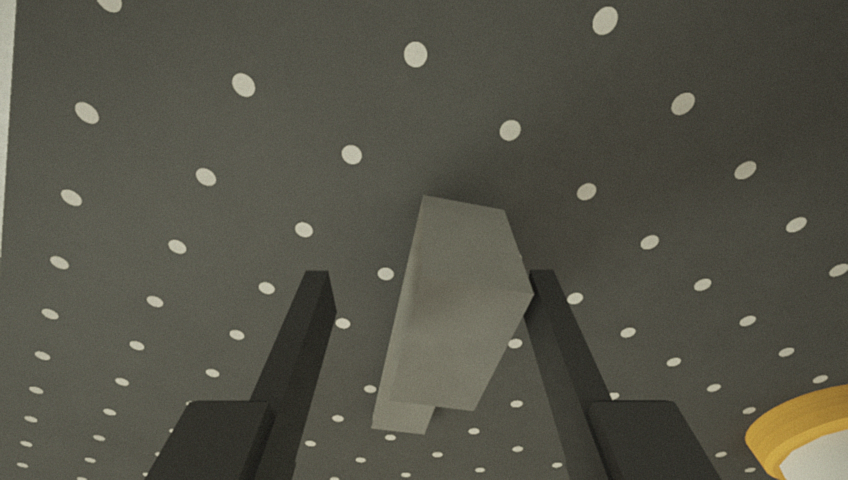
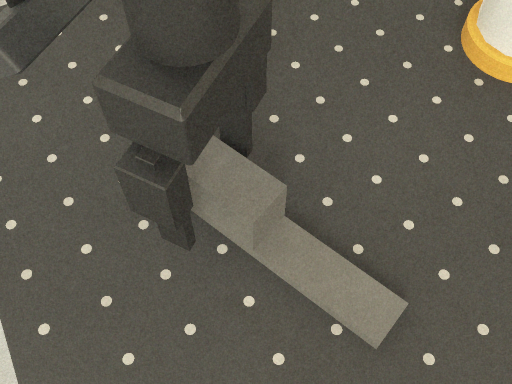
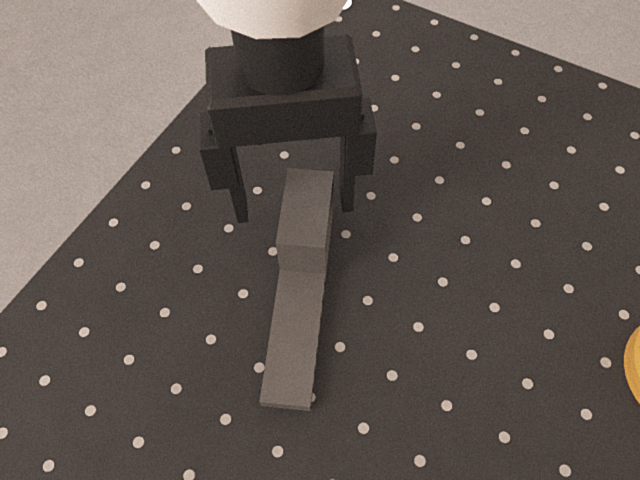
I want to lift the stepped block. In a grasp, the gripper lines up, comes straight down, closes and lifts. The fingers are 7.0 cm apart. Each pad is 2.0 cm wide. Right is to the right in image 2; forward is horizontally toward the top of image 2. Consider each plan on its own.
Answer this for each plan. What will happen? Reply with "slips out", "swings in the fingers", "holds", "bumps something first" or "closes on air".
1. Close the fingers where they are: holds
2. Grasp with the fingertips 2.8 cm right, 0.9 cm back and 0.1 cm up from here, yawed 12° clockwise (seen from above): holds
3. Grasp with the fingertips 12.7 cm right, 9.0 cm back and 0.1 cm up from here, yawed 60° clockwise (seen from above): closes on air
